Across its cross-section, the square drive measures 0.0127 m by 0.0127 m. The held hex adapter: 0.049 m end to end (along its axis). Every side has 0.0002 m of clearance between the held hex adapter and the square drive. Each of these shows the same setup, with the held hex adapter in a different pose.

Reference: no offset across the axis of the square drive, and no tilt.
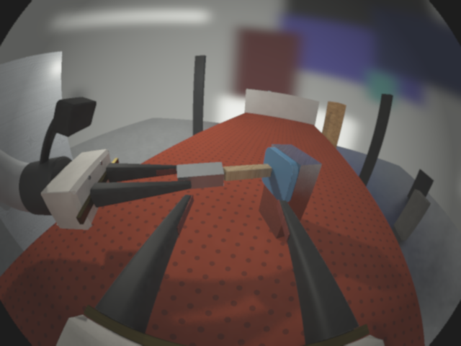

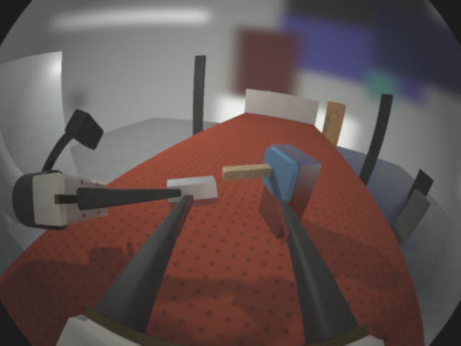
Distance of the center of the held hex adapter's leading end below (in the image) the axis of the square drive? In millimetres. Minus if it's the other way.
+16.7

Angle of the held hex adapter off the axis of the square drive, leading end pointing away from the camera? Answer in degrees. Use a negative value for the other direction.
0
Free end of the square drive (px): (223, 174)

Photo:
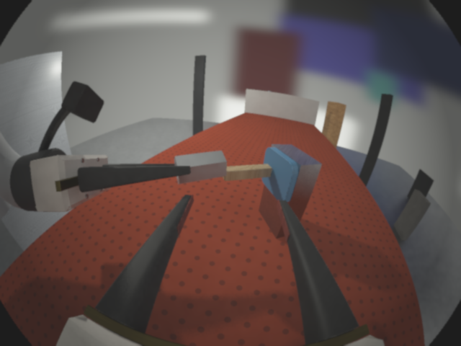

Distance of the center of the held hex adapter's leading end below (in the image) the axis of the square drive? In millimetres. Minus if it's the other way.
-11.1

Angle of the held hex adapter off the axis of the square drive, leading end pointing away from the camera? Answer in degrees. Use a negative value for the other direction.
+8
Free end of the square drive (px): (223, 174)

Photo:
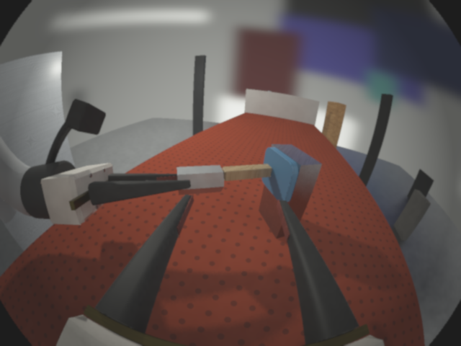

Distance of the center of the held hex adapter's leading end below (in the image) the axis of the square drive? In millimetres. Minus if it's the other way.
+5.0

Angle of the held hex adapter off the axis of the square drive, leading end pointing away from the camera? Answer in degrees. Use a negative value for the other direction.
+3
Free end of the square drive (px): (223, 174)

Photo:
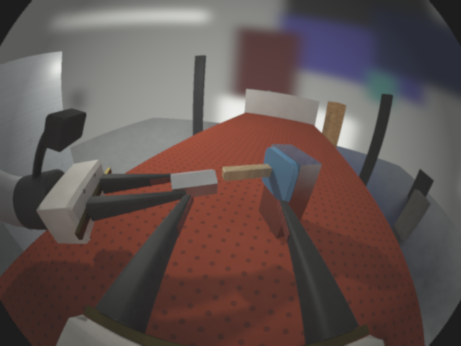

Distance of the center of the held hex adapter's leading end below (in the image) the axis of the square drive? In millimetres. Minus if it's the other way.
+7.4

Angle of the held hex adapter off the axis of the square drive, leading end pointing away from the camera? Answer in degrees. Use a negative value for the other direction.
+3
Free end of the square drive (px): (223, 174)

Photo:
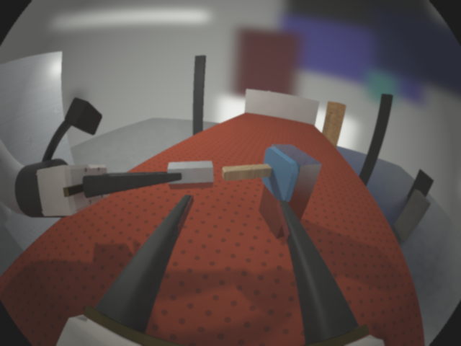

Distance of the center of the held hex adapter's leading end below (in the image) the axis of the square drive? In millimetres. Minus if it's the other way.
-0.6

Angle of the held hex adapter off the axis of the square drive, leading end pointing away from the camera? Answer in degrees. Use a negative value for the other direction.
-3
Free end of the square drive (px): (223, 174)

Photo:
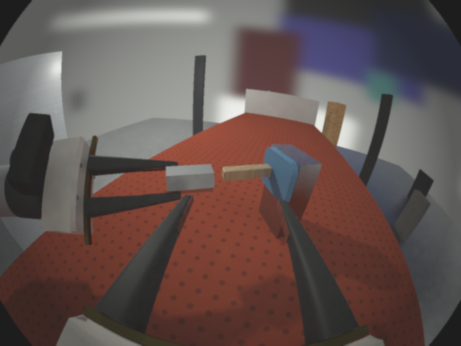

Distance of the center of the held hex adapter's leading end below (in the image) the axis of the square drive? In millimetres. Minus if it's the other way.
+3.4

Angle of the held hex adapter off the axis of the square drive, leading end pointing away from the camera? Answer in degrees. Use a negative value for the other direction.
+4
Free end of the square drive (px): (223, 174)

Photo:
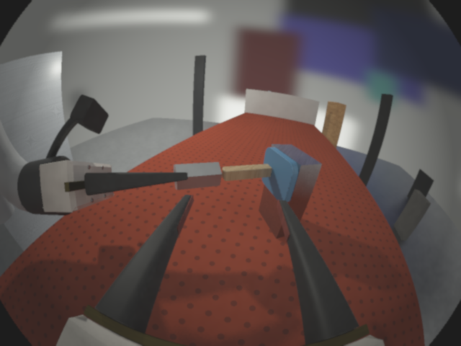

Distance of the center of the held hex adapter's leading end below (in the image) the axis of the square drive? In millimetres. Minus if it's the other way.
-0.8

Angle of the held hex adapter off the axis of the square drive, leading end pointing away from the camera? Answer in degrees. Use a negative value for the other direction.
+10
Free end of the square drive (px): (223, 174)
